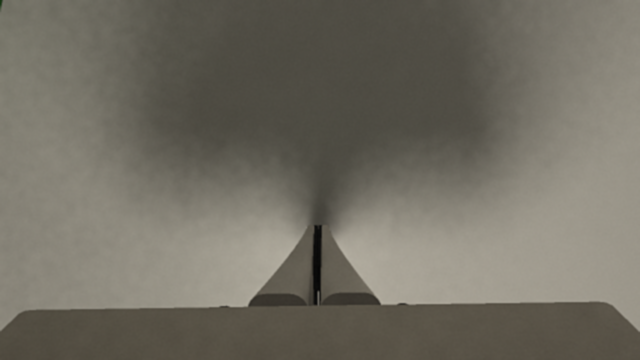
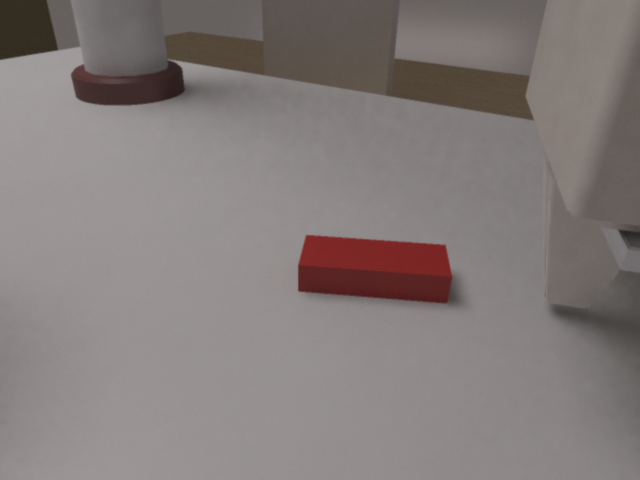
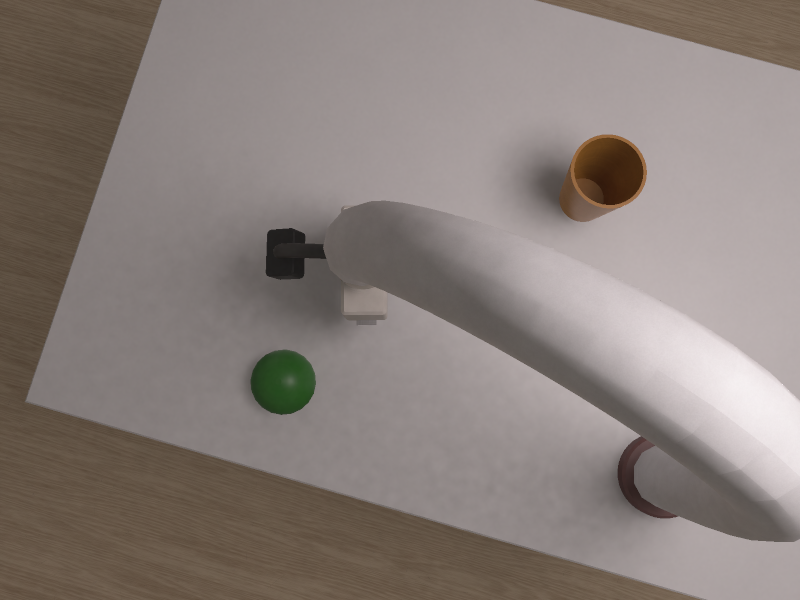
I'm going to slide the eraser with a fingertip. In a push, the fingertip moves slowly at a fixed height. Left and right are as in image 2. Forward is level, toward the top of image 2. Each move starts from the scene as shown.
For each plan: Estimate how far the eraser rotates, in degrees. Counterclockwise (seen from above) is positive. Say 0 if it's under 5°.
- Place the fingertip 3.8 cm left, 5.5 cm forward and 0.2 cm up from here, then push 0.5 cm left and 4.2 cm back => -25
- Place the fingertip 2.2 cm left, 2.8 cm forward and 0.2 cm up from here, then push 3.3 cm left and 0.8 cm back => 0
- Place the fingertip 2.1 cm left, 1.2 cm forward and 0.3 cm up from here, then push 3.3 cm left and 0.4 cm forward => 0
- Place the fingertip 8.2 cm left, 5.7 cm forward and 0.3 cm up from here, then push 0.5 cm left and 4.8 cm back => 44
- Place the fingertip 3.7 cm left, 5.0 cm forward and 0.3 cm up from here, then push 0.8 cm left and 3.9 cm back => -28
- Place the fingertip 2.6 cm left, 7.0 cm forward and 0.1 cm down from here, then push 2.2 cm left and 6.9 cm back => -46
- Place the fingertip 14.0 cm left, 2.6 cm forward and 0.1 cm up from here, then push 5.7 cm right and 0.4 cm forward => -17
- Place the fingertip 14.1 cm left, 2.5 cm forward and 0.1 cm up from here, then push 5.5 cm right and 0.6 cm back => 0
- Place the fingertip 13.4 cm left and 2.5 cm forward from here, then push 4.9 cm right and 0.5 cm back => 0
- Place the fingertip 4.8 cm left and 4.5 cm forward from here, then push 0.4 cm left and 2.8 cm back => -25
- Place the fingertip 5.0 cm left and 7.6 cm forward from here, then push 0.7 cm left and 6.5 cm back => -33
